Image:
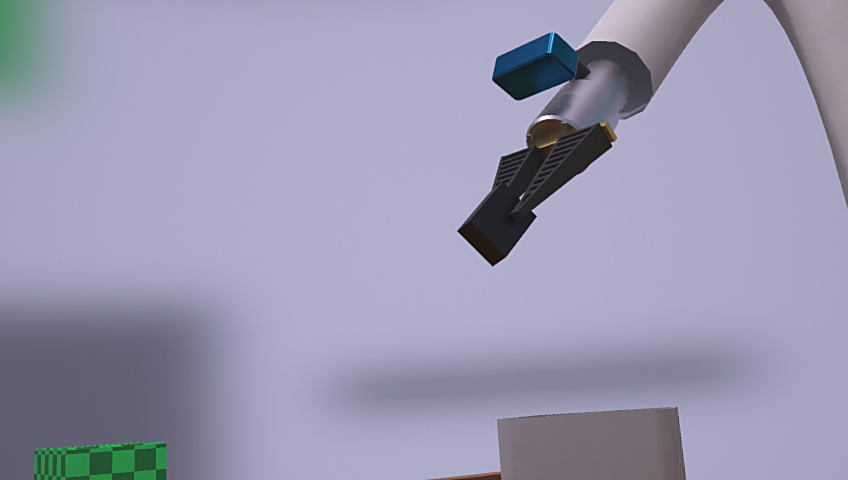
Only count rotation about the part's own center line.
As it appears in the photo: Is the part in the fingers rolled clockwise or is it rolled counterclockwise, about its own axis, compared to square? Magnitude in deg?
17 deg counterclockwise
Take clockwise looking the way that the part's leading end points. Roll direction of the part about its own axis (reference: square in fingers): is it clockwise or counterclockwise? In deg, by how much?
17 deg clockwise
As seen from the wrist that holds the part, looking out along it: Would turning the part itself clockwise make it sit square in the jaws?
no
